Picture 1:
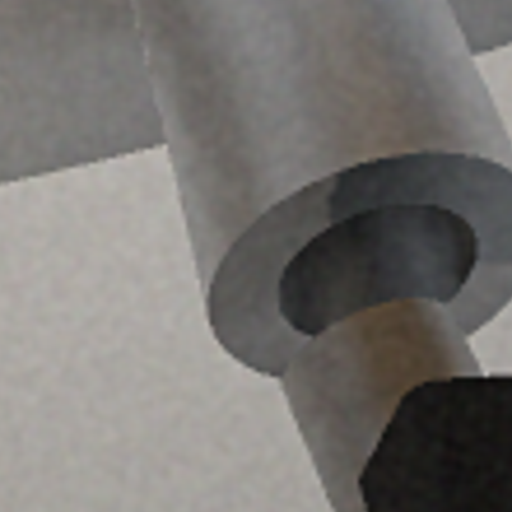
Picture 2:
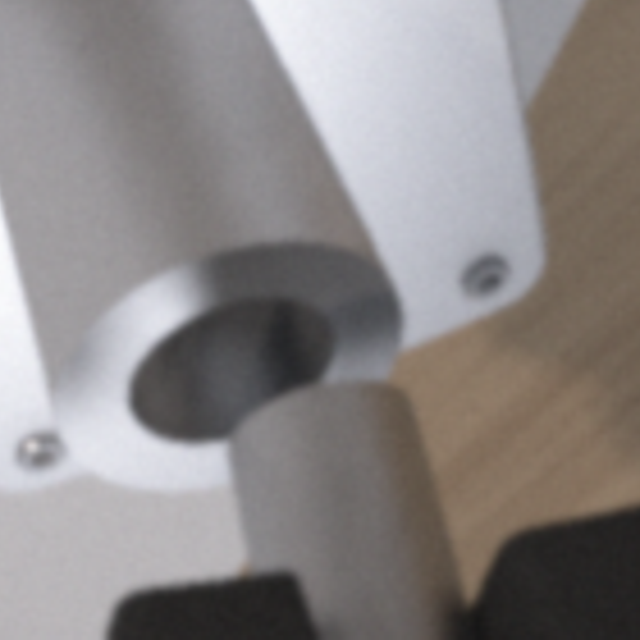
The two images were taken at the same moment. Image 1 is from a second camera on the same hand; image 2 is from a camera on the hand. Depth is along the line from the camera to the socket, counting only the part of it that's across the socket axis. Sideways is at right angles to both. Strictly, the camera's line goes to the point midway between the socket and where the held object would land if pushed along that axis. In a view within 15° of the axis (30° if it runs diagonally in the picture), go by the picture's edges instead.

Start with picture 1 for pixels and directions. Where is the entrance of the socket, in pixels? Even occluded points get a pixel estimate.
[378, 275]

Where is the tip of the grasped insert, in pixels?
[369, 356]

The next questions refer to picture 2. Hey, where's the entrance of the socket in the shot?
[232, 373]

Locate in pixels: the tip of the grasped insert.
[320, 433]

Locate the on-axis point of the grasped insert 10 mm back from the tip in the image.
[361, 606]

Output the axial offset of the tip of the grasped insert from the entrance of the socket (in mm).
7.5 mm

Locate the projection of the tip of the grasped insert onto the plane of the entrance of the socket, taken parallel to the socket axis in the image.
[278, 329]

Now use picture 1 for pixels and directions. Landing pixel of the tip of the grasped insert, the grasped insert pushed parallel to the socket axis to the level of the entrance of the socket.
[336, 252]

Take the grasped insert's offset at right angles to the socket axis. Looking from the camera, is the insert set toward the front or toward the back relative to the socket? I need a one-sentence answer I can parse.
It is set toward the front.

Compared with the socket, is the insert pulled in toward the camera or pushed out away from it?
Pulled in

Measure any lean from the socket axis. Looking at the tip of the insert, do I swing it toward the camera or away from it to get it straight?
Away

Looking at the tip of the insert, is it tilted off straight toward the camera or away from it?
Toward

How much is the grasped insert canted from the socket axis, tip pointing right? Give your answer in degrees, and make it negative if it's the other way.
-6

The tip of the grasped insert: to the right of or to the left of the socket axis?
left

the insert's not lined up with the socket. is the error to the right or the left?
to the left

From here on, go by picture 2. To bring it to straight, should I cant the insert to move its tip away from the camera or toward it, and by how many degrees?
Tip away from the camera, 6°

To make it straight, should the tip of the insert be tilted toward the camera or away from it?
The tip should be tilted 6° away from the camera.
